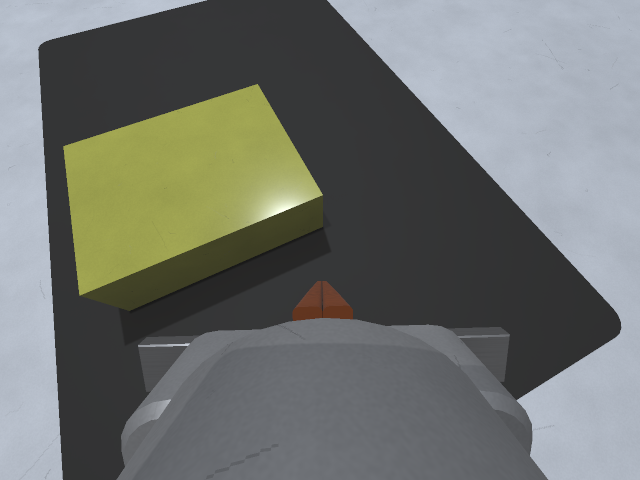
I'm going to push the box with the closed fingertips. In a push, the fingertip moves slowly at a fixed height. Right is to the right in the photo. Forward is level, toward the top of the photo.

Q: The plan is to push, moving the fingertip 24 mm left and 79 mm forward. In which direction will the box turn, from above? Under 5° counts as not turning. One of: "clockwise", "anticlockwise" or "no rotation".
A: anticlockwise
